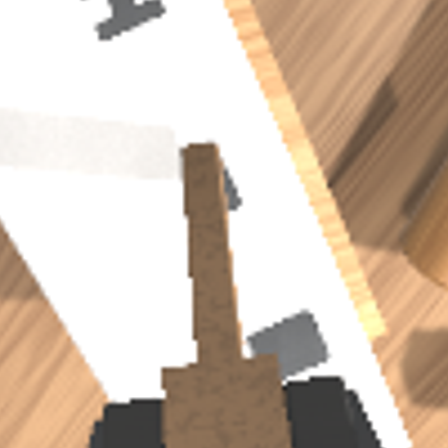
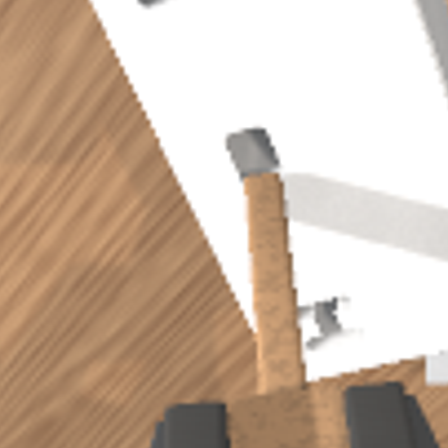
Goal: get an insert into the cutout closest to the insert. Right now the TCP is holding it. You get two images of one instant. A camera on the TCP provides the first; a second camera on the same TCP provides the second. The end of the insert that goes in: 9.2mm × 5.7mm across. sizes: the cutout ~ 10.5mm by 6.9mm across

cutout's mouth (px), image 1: [211, 189]
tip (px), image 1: [202, 170]
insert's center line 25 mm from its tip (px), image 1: [212, 269]
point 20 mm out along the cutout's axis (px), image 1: [239, 258]
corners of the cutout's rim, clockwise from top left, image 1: [177, 171], [220, 152], [245, 206], [204, 225]
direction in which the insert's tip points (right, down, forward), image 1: [-0.06, -0.61, 0.79]
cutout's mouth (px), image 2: [254, 158]
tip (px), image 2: [265, 200]
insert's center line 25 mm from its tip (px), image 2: [275, 300]
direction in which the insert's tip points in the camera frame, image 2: [-0.06, -0.61, 0.79]
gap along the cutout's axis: 3.3 mm
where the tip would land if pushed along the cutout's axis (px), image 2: [267, 187]
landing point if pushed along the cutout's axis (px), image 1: [198, 159]

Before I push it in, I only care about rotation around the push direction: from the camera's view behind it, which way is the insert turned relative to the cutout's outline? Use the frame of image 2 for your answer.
Clockwise

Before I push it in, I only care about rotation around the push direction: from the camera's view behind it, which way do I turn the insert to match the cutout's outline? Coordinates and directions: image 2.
Counterclockwise

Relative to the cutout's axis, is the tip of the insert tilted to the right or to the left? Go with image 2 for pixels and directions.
left

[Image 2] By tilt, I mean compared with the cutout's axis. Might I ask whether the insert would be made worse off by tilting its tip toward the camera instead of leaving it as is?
No

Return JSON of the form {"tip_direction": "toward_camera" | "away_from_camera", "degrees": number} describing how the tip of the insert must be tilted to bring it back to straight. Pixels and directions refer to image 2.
{"tip_direction": "toward_camera", "degrees": 4}

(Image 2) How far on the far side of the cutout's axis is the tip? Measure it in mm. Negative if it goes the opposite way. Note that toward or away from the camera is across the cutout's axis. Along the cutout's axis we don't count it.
5.0

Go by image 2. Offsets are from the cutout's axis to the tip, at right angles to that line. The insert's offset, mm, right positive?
2.5 mm
